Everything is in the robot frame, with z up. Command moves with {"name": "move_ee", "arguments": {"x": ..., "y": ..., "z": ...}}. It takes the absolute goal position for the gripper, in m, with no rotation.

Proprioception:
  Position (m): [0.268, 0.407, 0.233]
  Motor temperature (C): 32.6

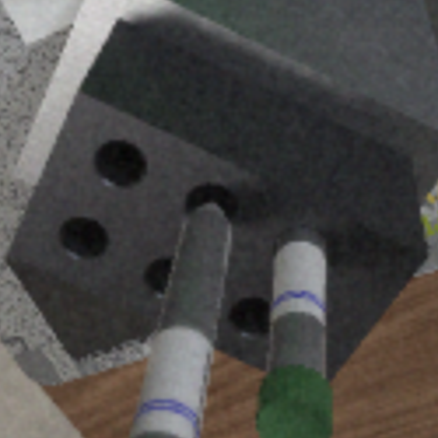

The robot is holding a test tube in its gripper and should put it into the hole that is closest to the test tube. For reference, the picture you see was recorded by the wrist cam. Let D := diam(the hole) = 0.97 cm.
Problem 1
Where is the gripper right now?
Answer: [0.268, 0.407, 0.233]
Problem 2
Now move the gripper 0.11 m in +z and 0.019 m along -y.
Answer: {"name": "move_ee", "arguments": {"x": 0.268, "y": 0.388, "z": 0.343}}
